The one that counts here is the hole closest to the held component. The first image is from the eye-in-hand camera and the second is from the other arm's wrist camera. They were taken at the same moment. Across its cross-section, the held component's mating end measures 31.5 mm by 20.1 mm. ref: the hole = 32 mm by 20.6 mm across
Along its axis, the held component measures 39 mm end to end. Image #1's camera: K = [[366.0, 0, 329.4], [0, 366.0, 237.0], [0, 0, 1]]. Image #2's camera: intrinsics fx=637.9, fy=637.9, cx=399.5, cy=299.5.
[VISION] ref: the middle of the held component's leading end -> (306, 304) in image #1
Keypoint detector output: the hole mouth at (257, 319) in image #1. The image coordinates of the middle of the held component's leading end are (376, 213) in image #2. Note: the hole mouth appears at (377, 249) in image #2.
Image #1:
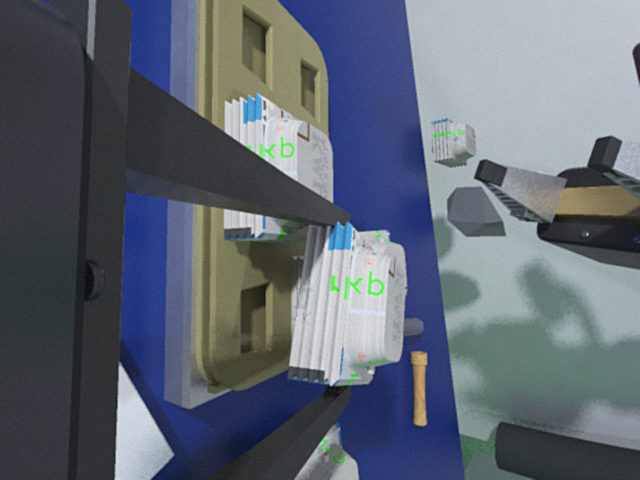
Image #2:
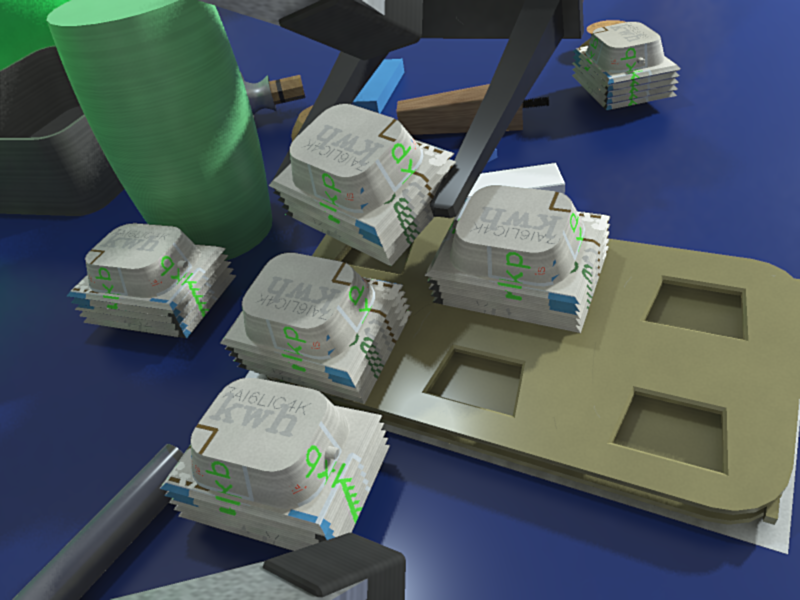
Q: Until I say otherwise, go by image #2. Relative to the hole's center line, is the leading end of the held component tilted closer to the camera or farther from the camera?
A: farther
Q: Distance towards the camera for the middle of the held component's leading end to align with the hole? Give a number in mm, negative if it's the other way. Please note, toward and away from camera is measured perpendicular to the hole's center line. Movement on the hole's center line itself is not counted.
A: -6.2
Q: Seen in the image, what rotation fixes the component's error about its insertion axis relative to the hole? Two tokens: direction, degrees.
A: anticlockwise 16
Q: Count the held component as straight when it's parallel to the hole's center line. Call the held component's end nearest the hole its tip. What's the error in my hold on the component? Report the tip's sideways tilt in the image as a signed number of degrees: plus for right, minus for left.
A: 3°
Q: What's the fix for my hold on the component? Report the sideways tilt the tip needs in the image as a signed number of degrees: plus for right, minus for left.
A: -3°
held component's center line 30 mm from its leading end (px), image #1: (373, 308)
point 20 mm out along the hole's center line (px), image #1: (294, 322)
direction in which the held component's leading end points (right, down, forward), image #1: [-0.92, 0.02, 0.39]
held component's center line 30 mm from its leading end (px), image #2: (352, 157)
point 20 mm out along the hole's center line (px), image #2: (365, 216)
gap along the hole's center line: 24.6 mm
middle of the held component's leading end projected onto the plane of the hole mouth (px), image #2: (390, 255)
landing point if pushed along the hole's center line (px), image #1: (260, 302)
